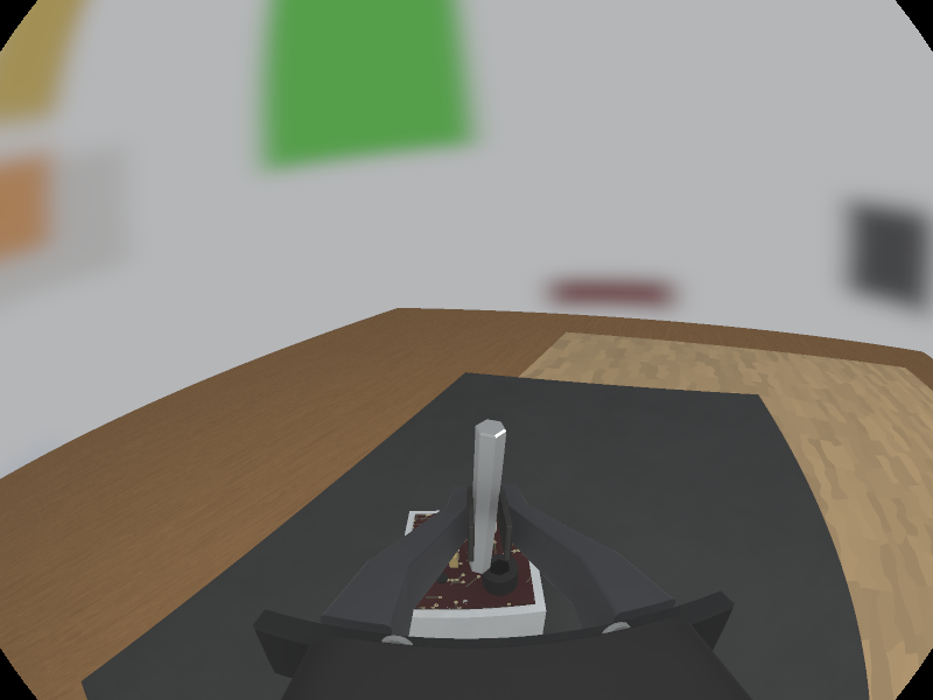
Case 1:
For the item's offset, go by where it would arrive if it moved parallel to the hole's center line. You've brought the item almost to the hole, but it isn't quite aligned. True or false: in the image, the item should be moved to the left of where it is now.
False

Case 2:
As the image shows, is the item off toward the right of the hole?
No

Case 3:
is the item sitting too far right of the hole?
no

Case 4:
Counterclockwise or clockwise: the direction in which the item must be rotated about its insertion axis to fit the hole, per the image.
clockwise

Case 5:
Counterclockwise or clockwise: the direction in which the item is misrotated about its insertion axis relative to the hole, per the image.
counterclockwise

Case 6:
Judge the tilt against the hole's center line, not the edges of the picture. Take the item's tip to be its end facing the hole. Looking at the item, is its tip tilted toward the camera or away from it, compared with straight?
away

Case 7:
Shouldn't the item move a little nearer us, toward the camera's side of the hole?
Yes

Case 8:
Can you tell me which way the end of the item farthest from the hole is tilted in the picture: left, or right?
Right

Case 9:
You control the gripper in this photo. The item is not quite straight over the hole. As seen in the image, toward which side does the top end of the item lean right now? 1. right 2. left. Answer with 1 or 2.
1
